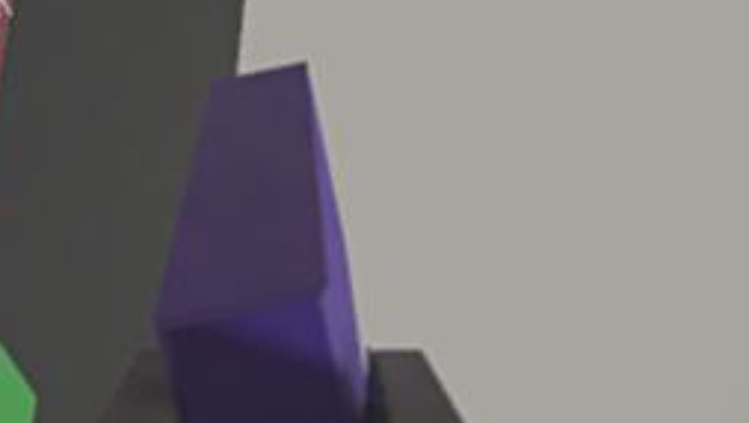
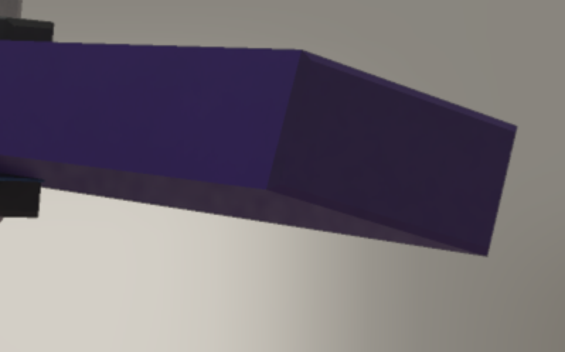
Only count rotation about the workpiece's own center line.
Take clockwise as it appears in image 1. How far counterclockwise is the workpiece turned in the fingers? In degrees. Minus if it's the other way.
12

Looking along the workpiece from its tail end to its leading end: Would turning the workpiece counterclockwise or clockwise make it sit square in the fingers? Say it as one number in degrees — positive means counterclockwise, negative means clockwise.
-12

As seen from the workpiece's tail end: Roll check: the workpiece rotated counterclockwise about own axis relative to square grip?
yes

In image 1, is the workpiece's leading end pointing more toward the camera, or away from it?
away

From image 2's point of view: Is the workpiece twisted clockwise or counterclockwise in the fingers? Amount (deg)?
12° clockwise
